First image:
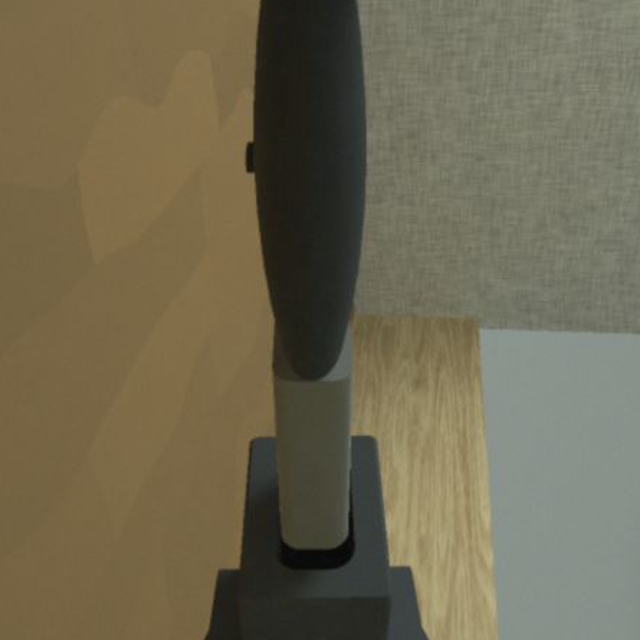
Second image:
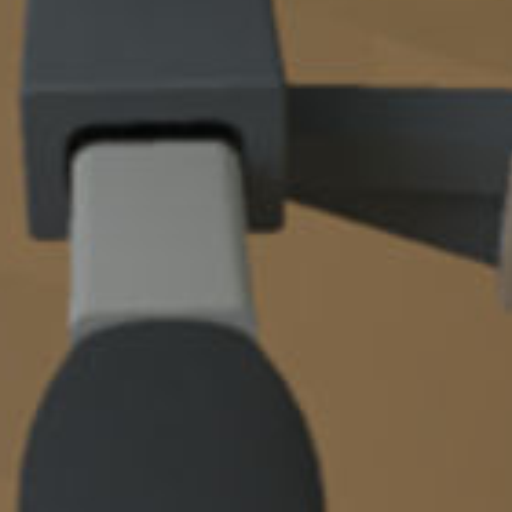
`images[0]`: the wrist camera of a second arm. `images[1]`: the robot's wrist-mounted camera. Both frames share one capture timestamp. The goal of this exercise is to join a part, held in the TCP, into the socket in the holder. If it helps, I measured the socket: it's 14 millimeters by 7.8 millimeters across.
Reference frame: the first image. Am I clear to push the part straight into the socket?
Yes. It's lined up and straight, so guide it straight in.
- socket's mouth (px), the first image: (314, 508)
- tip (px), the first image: (314, 497)
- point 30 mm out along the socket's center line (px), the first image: (311, 260)
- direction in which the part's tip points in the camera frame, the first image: [0.00, 0.79, 0.61]
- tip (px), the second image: (155, 176)
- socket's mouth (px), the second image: (155, 164)
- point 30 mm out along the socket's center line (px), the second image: (167, 413)
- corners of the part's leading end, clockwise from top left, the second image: (76, 145), (233, 141), (233, 206), (79, 211)
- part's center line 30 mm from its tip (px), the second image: (168, 431)
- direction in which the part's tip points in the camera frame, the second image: [-0.04, -0.52, 0.85]
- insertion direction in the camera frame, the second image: [-0.04, -0.52, 0.85]
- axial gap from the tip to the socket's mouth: 2 mm
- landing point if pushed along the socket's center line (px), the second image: (155, 164)
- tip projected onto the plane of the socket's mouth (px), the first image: (314, 508)
